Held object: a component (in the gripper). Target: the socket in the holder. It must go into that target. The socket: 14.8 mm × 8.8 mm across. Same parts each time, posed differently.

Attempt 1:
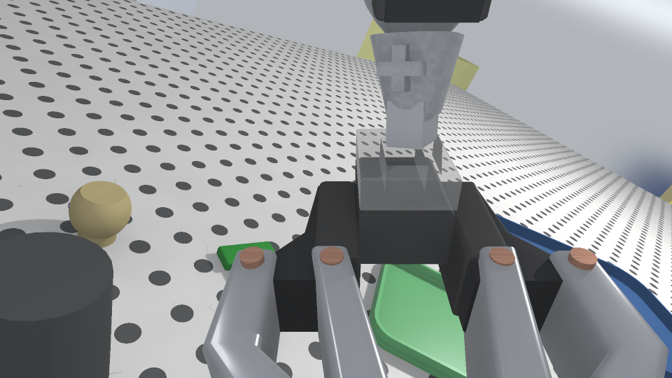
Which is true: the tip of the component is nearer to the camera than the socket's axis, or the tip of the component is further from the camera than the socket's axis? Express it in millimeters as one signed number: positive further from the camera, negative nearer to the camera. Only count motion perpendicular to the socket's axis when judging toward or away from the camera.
0
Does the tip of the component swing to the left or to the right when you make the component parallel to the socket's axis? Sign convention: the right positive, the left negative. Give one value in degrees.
-3
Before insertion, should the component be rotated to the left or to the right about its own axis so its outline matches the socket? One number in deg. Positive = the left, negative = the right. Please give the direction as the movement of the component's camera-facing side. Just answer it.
-26
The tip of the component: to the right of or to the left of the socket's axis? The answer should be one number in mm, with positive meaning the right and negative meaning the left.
+2
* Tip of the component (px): [412, 143]

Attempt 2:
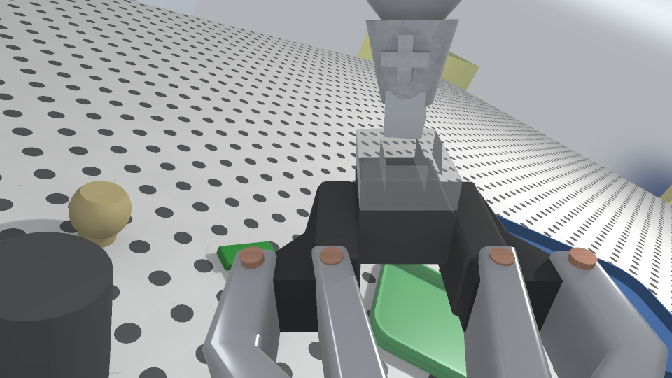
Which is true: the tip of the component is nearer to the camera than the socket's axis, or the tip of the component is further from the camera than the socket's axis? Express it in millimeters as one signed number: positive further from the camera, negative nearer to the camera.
0
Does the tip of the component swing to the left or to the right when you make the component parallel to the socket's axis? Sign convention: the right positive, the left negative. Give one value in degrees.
-2
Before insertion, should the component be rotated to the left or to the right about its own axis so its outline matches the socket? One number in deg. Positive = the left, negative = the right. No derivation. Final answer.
-14
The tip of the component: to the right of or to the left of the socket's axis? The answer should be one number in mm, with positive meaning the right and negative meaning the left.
0
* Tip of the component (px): [405, 130]

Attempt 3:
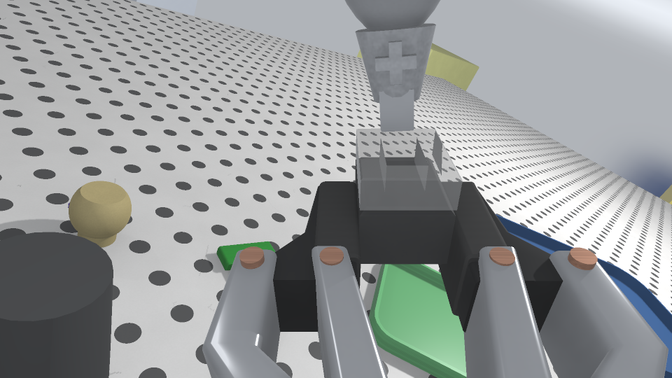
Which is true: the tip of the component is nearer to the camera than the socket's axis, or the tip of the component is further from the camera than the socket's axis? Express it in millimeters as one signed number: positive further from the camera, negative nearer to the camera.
+11
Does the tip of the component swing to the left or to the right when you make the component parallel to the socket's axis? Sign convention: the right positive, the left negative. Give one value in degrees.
-6
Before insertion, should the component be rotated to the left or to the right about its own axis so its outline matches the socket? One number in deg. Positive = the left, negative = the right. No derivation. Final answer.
-7
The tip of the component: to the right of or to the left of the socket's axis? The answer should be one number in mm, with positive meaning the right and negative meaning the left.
-2
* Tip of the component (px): [397, 123]

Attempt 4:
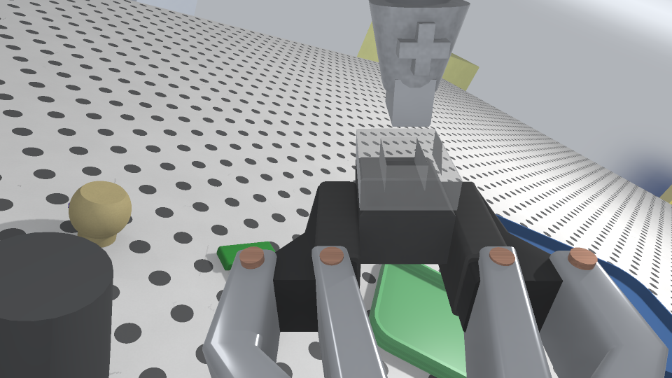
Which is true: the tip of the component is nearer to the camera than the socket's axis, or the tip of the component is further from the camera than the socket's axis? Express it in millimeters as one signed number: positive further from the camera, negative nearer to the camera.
0
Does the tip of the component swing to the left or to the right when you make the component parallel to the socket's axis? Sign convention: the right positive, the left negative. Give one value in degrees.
0
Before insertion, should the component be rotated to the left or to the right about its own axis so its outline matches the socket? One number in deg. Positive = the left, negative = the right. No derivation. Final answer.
0
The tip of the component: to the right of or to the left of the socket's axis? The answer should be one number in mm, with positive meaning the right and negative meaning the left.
0
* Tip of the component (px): [406, 115]

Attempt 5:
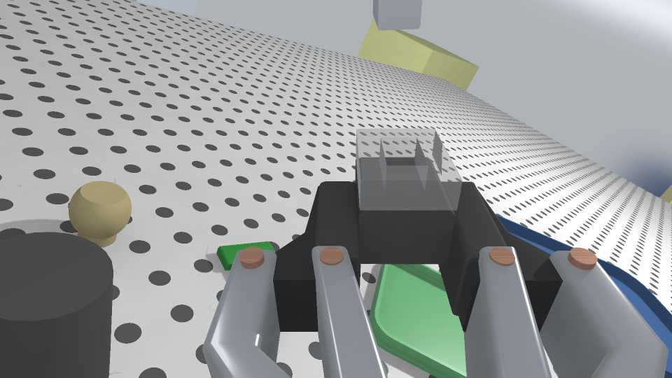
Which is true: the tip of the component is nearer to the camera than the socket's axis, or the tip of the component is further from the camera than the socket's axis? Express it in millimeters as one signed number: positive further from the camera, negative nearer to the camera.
+3
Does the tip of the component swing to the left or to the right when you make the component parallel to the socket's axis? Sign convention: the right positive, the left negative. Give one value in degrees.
-2
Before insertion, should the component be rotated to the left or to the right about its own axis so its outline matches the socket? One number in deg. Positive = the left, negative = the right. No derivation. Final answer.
0
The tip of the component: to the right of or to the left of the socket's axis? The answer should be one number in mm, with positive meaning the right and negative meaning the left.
-4
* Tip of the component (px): [394, 22]

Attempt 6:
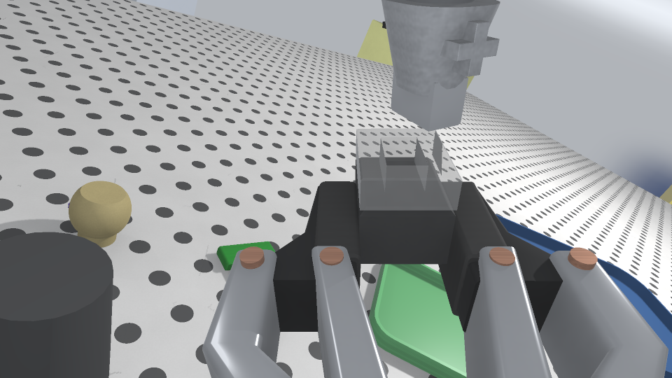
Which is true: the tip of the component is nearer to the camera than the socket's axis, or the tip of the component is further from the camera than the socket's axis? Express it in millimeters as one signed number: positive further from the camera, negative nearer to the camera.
-2
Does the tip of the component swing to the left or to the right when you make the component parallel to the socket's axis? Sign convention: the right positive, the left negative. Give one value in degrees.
0
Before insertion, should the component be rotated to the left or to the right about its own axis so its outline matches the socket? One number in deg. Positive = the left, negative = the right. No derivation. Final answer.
+26
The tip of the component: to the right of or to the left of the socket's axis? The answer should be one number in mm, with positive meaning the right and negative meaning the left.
+4
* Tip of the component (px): [423, 117]

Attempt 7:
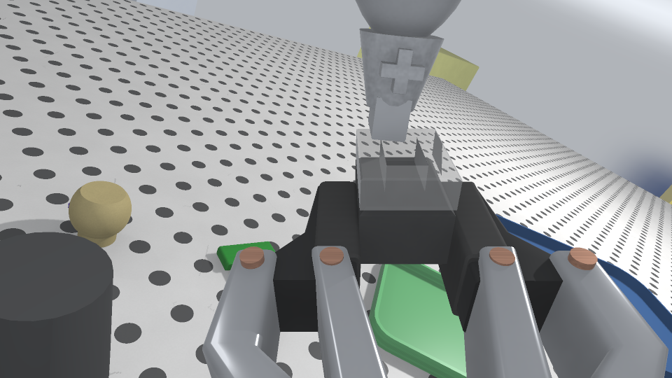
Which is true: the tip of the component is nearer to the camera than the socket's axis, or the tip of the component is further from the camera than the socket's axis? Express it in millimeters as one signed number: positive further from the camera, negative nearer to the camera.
+7
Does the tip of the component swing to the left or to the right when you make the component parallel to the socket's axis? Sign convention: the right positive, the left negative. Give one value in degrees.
+5
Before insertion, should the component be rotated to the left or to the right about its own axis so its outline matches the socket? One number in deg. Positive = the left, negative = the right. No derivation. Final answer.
-1
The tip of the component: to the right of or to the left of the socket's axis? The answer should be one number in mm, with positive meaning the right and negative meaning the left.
-4
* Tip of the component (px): [385, 132]

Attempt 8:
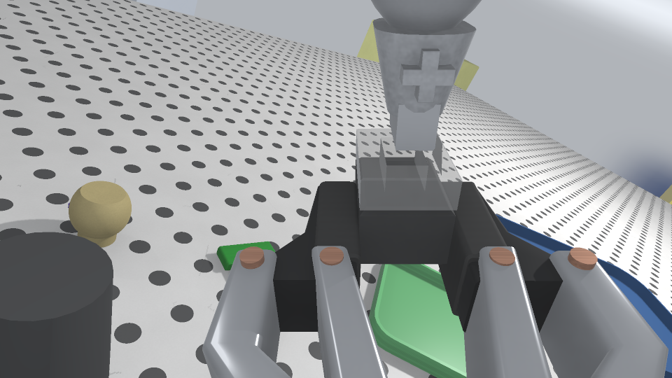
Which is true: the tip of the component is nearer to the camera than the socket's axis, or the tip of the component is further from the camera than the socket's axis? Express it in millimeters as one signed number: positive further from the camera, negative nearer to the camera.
-4
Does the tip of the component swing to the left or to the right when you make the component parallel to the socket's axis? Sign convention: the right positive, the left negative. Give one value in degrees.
0
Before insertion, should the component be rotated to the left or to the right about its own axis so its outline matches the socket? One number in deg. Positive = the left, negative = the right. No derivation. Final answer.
-1
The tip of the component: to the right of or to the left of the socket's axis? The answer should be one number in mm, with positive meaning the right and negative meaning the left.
+1
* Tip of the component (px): [410, 137]
